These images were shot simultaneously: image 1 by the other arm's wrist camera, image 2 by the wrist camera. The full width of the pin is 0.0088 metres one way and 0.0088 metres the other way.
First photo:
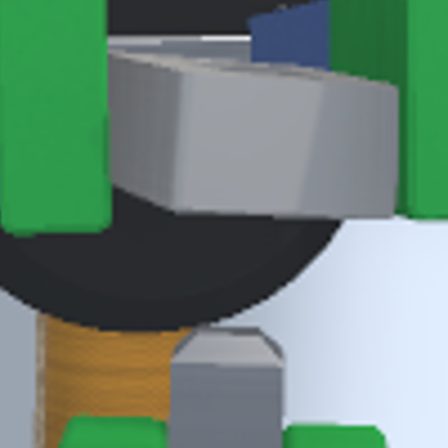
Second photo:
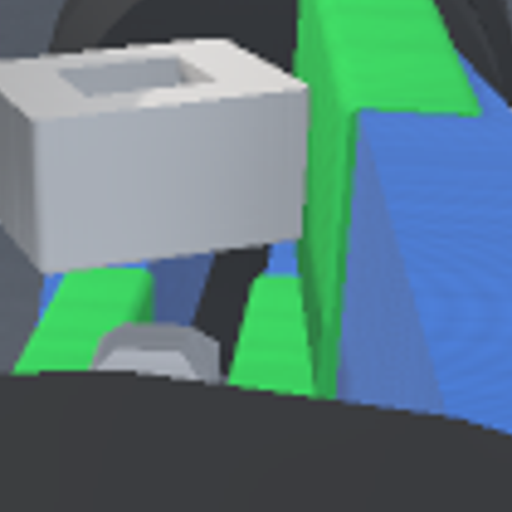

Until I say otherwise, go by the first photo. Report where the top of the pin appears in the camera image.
[229, 330]

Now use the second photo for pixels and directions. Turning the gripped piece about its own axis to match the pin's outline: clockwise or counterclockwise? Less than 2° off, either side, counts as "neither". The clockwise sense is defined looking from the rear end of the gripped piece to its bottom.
clockwise

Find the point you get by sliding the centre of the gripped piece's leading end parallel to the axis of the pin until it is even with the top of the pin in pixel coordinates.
[141, 357]

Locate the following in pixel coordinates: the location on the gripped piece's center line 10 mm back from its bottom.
[134, 79]

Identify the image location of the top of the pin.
[152, 337]

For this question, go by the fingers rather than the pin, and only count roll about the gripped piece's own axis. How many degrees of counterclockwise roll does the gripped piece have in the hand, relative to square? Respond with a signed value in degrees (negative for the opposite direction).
17

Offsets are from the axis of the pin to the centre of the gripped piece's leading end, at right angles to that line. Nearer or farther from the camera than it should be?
nearer

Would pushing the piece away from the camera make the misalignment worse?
No

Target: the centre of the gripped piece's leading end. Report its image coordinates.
[141, 219]

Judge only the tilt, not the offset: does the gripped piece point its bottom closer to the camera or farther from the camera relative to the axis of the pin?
closer

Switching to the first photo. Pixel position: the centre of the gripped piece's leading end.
[237, 198]

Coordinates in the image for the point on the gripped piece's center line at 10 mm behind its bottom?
[250, 72]

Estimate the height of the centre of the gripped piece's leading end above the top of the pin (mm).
10.1

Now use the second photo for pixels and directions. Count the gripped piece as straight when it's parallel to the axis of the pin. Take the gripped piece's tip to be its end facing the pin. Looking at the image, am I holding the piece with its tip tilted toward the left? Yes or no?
No

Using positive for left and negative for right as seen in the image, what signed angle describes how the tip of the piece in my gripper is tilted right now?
-3°

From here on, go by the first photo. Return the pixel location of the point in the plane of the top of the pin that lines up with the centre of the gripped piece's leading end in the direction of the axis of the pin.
[233, 324]
